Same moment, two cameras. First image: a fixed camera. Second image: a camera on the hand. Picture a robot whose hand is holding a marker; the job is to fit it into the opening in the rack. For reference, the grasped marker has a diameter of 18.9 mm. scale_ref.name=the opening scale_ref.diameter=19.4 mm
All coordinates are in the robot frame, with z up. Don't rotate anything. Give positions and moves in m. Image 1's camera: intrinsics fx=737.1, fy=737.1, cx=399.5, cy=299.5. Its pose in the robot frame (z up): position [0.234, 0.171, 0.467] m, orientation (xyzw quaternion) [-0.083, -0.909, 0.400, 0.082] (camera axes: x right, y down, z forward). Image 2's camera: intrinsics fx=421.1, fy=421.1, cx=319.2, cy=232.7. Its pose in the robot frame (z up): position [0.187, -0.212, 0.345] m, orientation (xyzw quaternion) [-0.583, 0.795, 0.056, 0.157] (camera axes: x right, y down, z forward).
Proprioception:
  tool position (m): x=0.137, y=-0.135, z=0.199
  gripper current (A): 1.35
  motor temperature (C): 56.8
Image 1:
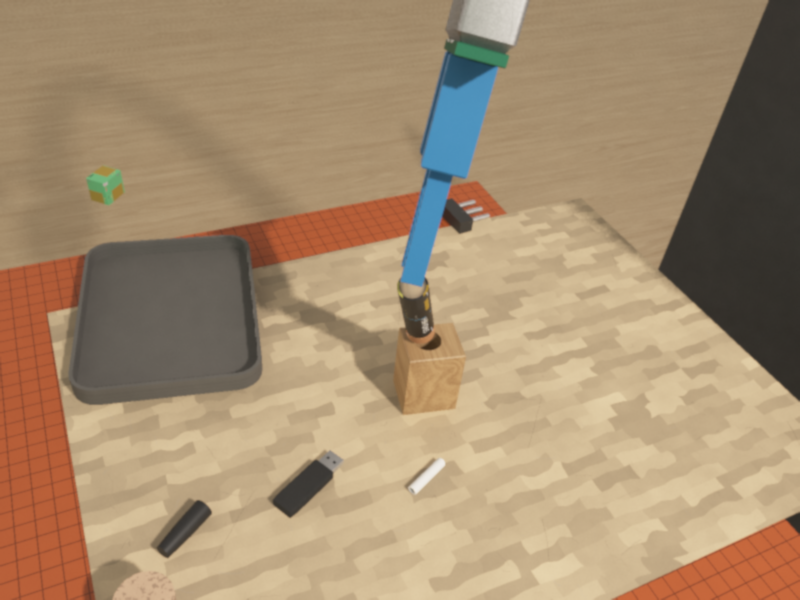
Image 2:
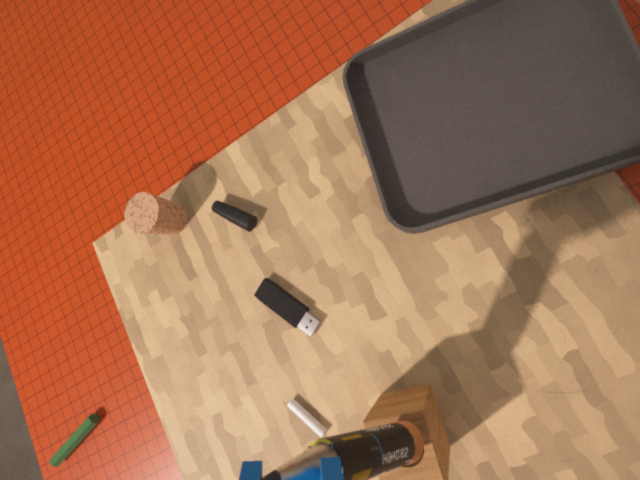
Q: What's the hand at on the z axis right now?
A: 0.199 m
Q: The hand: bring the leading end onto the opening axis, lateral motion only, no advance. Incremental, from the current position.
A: x=-0.004, y=0.003, z=0.000
